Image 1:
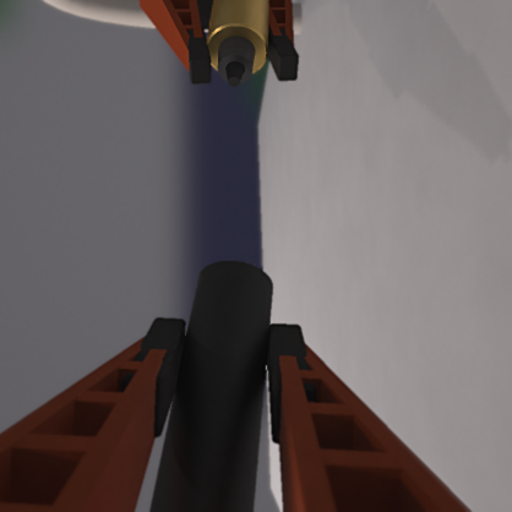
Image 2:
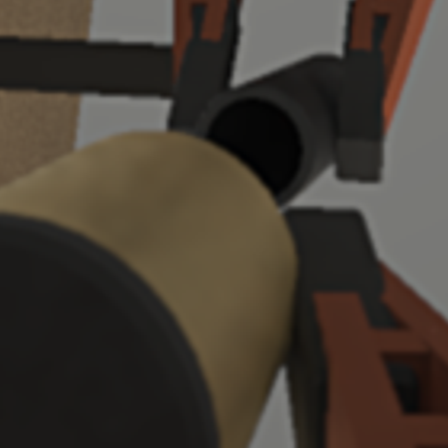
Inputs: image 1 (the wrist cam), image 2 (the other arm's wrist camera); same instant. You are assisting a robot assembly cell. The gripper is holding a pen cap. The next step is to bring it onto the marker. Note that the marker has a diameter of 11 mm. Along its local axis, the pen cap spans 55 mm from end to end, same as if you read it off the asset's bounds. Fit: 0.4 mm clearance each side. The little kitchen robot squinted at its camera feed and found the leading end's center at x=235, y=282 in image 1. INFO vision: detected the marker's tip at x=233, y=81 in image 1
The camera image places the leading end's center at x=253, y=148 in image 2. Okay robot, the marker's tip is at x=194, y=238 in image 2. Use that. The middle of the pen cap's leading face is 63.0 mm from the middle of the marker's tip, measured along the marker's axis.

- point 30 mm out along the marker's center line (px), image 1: x=226, y=157
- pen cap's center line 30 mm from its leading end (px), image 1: x=211, y=448
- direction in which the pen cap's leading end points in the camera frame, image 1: [0.11, -0.67, 0.73]
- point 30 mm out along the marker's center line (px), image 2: x=249, y=178
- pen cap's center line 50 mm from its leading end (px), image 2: x=321, y=105
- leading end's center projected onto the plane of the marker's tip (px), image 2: x=141, y=255
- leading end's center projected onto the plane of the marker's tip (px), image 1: x=247, y=87

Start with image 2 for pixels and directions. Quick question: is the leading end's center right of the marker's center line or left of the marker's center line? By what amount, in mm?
left, 3.9 mm

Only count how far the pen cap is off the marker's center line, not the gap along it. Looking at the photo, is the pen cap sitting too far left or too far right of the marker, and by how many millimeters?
Too far left, 3.9 mm

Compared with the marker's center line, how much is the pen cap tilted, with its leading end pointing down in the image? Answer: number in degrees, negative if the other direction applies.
0

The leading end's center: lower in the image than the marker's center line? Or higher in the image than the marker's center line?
lower

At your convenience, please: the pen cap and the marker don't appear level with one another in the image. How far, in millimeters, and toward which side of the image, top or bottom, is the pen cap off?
Toward the bottom, 1.4 mm

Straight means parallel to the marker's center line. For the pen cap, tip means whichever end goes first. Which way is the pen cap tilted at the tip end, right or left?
Left

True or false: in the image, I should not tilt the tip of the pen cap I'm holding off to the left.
True
